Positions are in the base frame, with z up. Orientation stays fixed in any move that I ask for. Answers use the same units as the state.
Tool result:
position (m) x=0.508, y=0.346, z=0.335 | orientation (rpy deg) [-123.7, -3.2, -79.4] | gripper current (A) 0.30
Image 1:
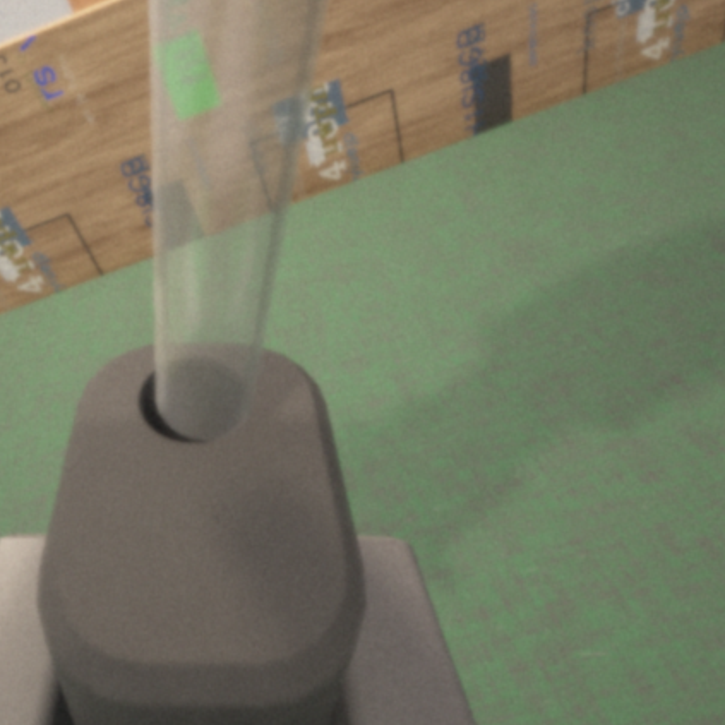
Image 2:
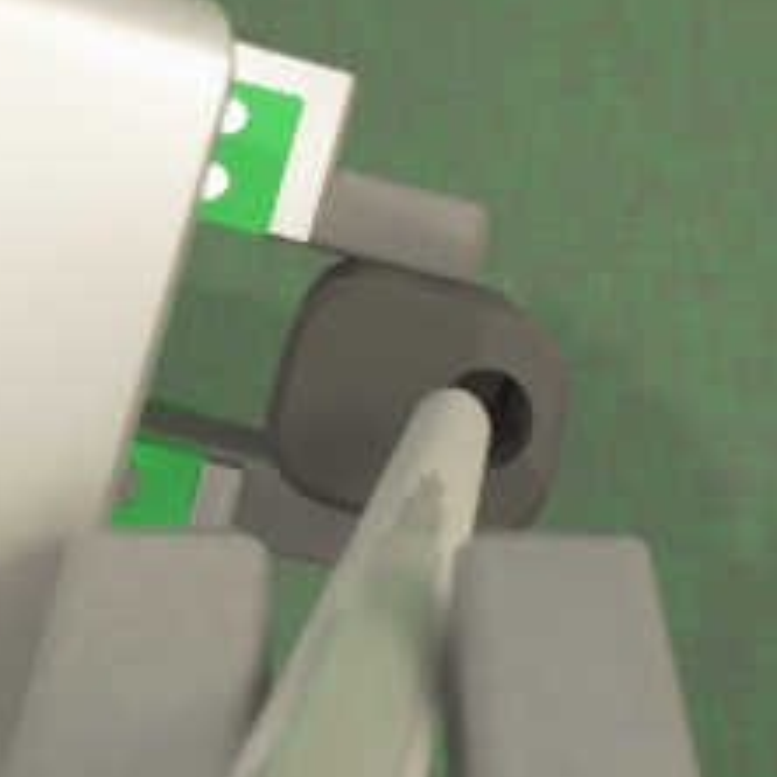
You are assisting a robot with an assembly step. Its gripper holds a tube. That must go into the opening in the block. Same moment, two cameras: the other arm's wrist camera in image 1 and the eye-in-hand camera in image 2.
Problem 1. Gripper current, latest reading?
0.30 A
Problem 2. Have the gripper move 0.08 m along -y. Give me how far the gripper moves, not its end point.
x=0.000, y=-0.080, z=0.000
